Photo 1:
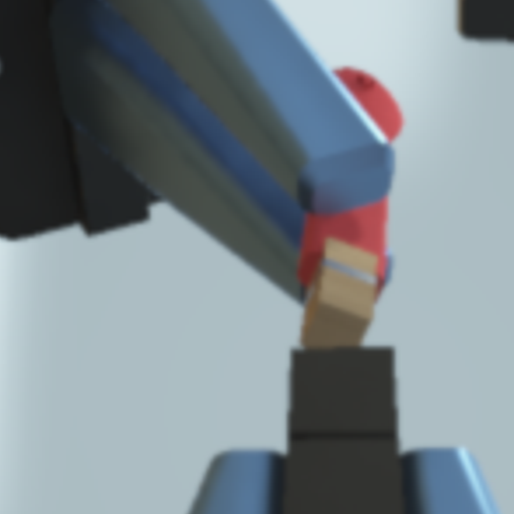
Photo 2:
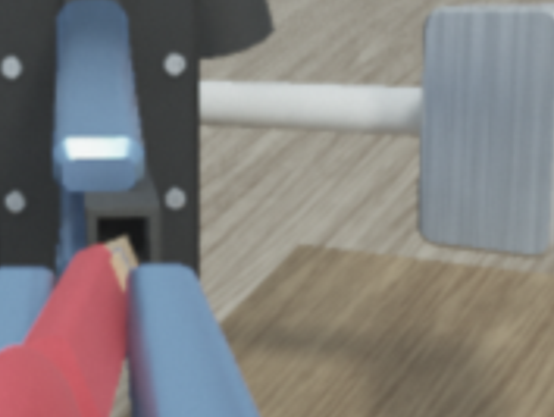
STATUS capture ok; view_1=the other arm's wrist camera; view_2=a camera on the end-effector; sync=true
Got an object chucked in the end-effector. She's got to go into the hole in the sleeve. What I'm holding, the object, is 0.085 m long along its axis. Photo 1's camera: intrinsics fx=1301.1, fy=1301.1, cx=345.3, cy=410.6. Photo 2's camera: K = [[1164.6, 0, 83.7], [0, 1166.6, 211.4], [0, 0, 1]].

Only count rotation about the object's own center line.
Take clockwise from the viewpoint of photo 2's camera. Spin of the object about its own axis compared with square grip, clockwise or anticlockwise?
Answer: anticlockwise
